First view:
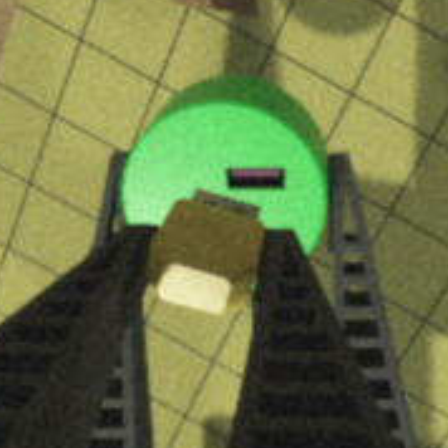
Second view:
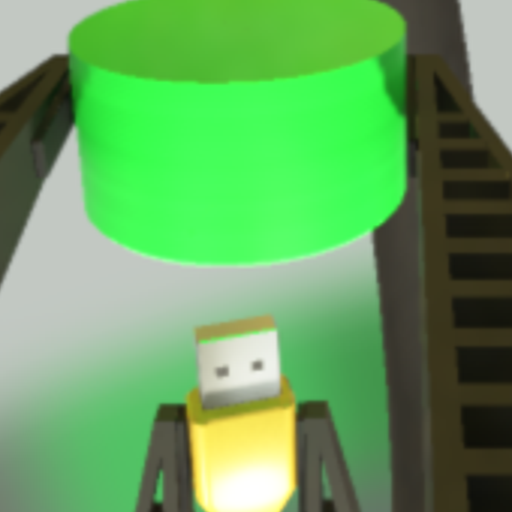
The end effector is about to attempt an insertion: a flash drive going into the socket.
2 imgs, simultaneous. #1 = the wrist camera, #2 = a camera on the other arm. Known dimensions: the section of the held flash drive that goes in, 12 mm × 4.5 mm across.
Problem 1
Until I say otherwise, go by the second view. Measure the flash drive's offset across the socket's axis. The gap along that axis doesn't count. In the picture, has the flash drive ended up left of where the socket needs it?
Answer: No
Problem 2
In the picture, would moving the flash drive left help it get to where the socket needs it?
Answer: Yes
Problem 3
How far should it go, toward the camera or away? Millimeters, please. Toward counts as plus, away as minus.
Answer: +3.3 mm
